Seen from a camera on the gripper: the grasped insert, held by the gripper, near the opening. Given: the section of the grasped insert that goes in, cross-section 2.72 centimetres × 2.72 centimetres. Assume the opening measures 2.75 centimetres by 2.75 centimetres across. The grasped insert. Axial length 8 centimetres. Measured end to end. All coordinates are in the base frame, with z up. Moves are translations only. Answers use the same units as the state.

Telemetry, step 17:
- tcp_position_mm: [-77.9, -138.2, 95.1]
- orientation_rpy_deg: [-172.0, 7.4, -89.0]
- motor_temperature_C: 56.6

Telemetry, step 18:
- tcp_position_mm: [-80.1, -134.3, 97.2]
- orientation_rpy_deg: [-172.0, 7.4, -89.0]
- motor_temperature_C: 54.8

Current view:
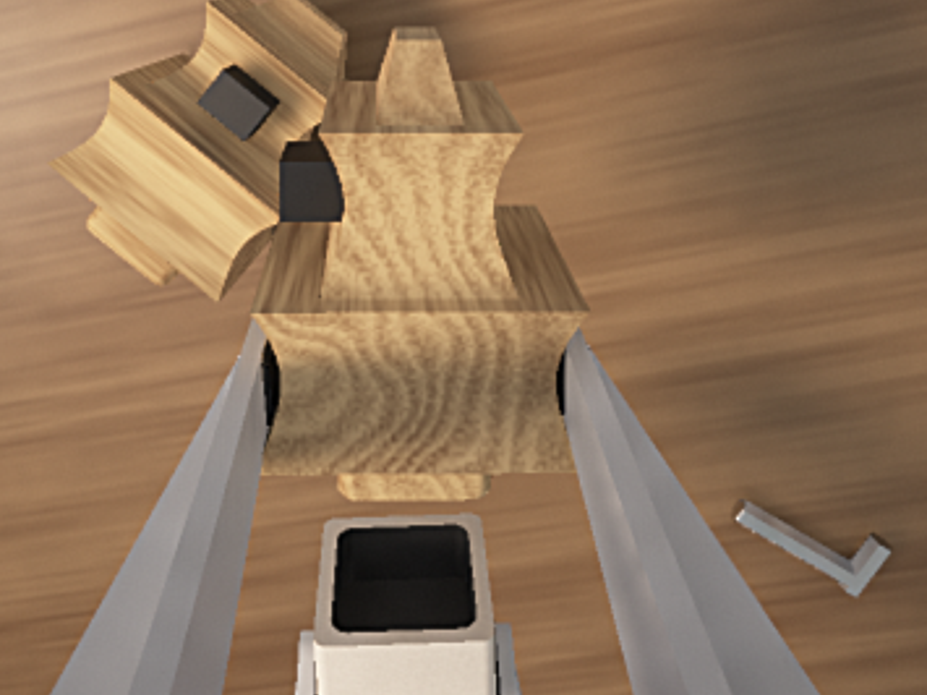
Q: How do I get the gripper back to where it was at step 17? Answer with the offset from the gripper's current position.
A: [2.2, -3.9, -2.1]
